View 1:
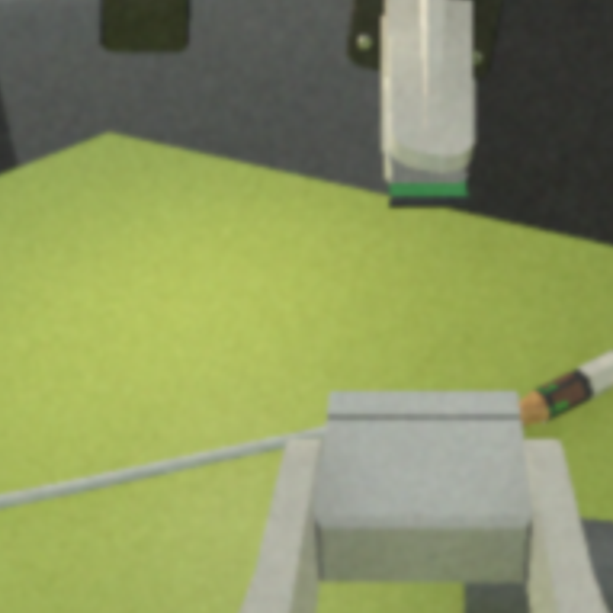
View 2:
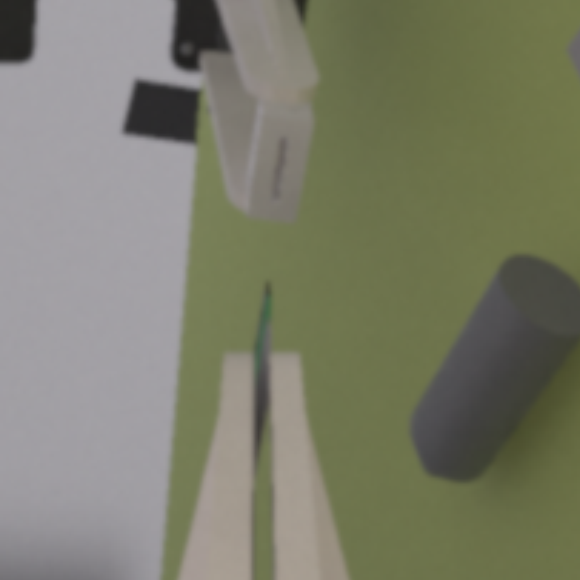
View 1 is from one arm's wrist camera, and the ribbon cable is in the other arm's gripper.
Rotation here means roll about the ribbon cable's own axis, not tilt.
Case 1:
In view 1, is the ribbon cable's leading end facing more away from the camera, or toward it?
Toward
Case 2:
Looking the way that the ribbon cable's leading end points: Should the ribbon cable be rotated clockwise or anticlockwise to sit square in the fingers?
Anticlockwise
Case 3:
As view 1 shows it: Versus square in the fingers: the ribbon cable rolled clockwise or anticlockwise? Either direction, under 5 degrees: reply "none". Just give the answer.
Anticlockwise
